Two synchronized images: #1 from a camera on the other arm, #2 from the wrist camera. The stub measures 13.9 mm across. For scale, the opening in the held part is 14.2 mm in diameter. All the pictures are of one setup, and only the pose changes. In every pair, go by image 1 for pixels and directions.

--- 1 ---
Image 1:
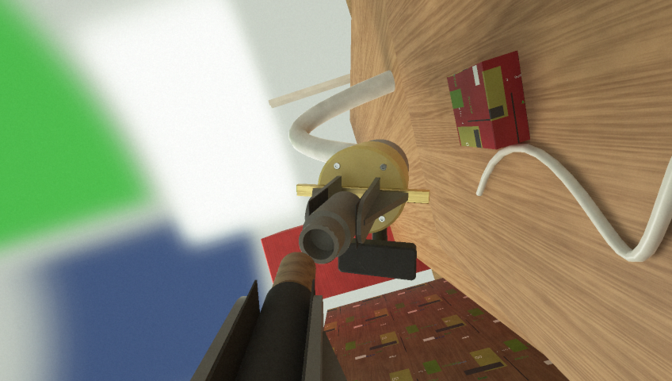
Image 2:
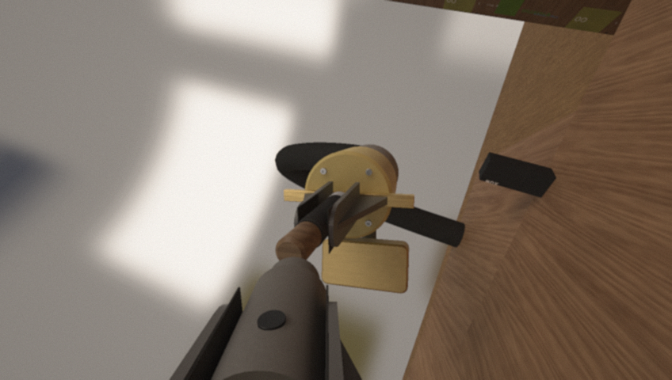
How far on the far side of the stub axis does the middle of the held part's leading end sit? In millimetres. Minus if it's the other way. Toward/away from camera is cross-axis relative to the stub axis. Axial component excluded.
-5

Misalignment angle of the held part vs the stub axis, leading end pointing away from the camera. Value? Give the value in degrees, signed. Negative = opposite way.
3

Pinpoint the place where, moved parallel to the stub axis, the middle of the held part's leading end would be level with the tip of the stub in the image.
(317, 257)

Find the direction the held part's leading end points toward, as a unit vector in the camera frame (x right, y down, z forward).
[-0.30, 0.23, -0.93]

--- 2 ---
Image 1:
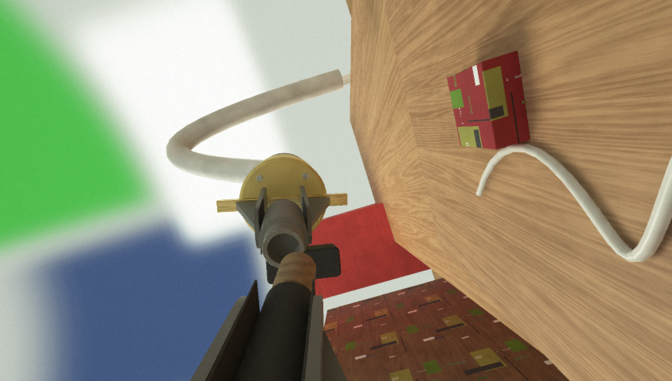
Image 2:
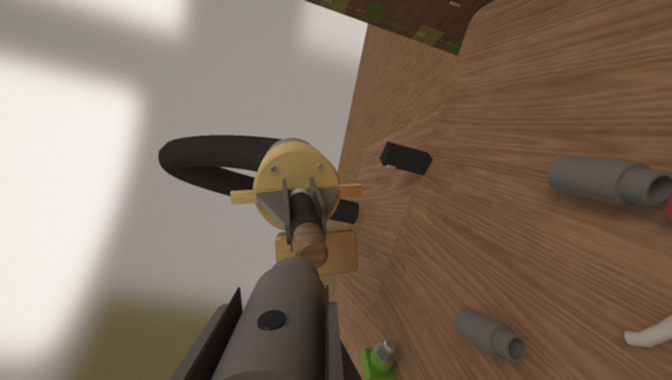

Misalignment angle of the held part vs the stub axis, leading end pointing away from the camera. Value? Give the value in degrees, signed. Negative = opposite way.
-6

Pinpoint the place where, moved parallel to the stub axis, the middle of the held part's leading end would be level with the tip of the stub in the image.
(277, 265)

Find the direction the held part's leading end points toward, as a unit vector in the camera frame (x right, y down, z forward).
[0.15, 0.18, -0.97]

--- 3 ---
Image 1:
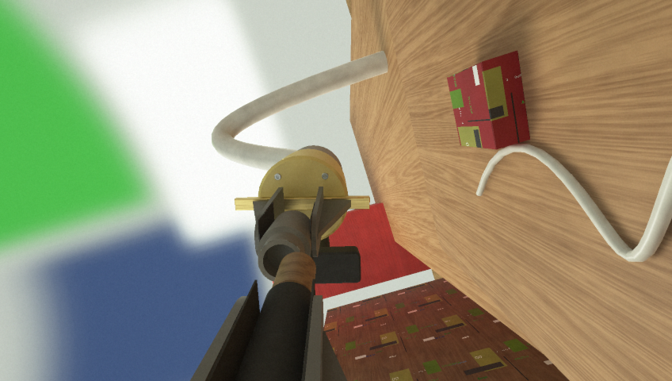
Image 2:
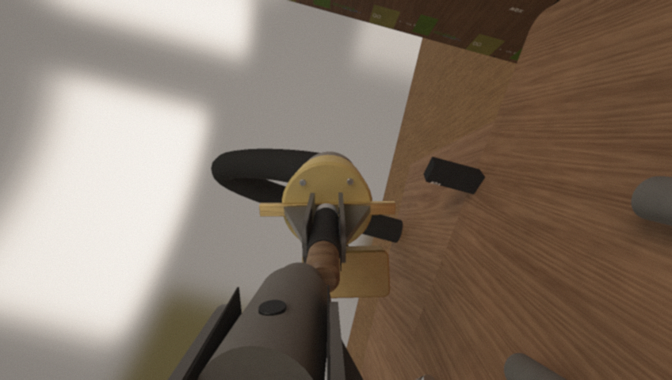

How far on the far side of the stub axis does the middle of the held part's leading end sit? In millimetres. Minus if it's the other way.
2

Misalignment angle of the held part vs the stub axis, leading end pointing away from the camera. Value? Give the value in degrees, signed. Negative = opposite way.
-7

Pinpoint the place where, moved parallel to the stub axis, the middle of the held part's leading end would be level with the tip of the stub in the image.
(278, 266)

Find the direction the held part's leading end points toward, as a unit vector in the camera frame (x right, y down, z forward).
[0.03, 0.12, -0.99]

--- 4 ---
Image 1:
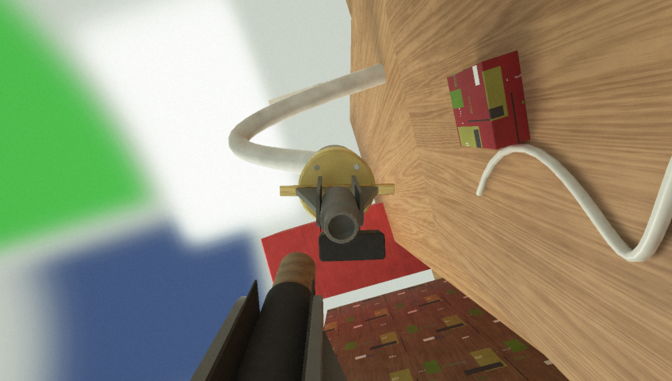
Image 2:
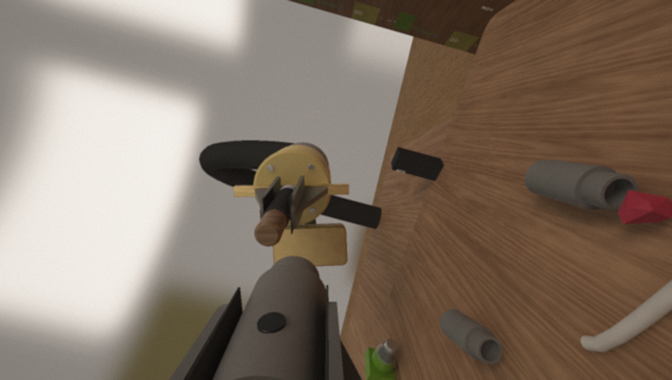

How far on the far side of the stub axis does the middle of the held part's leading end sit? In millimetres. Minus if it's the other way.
-1

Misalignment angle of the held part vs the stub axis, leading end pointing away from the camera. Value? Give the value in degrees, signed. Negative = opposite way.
0

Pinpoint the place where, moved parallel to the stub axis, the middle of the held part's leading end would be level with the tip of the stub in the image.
(345, 266)

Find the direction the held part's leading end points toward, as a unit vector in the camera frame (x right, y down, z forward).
[-0.01, 0.24, -0.97]

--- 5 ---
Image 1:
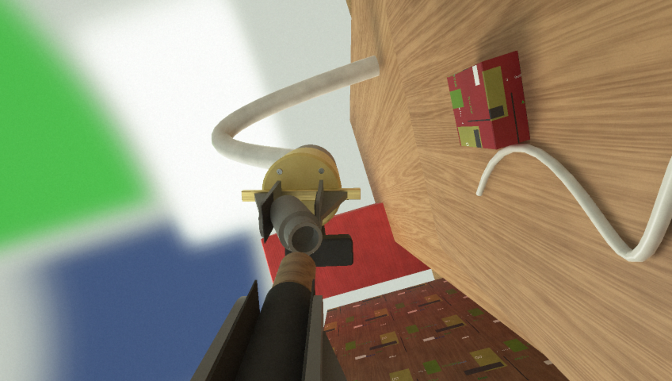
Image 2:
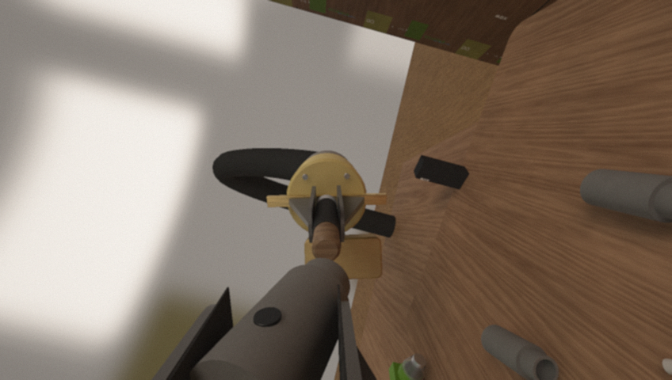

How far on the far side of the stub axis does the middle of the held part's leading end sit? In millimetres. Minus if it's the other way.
3

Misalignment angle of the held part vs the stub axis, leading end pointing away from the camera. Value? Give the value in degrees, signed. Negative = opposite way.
-5

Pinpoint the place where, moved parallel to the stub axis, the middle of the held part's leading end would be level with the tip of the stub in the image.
(298, 273)

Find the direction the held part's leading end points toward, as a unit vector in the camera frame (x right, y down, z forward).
[0.33, 0.21, -0.92]

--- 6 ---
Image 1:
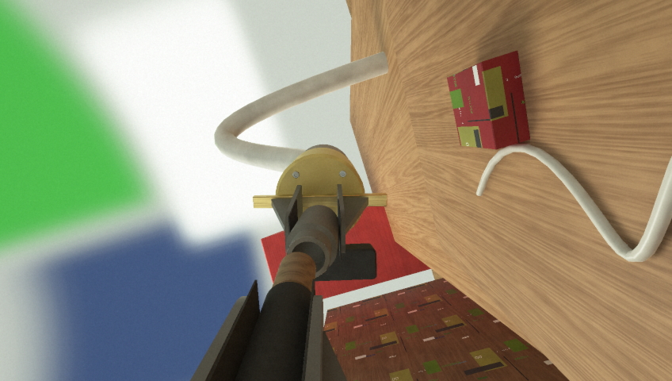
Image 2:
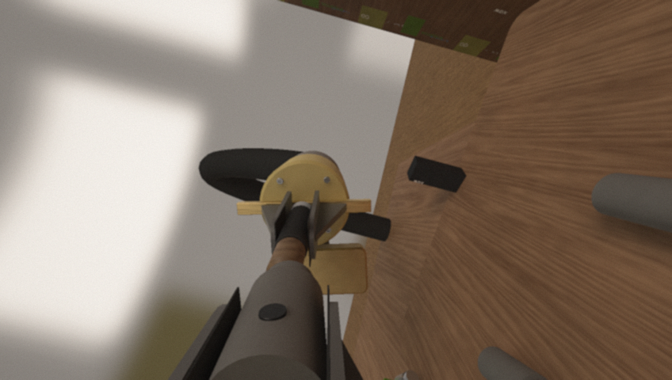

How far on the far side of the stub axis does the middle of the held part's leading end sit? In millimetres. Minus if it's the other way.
-1

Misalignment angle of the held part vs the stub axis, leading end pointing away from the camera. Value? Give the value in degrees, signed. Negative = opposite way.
-4

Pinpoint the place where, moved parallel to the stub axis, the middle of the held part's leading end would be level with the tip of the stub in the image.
(306, 266)

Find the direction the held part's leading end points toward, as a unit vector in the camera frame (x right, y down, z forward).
[-0.06, 0.16, -0.98]
